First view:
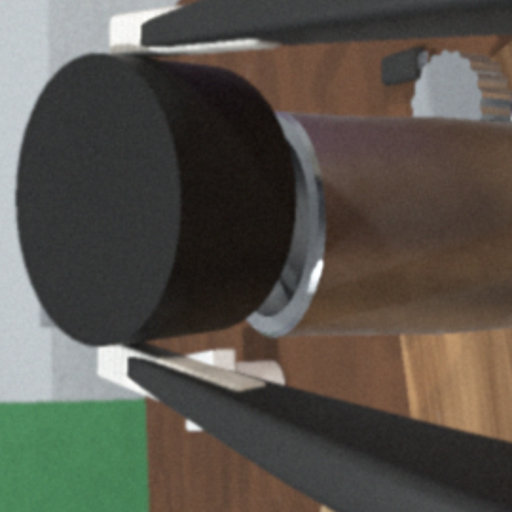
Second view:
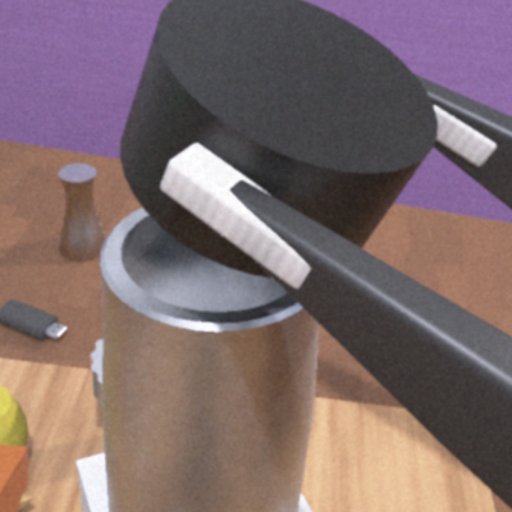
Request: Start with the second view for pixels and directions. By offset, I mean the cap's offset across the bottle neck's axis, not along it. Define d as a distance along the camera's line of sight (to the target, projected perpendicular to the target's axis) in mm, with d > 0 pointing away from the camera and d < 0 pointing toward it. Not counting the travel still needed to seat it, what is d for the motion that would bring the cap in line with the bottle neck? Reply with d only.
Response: -3
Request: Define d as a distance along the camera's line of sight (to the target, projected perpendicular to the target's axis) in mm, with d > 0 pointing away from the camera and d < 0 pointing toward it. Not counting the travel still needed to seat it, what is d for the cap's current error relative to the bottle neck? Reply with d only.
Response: 3
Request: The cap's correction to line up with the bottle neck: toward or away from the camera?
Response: Toward
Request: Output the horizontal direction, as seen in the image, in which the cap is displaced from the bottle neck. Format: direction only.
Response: right
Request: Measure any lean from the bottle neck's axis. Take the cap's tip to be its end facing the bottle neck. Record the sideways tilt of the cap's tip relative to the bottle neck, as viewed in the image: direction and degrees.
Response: Left, 17°
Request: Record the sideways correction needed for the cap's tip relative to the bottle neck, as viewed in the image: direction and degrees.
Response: Right, 17°
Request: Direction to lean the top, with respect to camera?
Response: Away from the camera.
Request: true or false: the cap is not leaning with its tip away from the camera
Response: false
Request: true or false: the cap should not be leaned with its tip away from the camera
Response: true
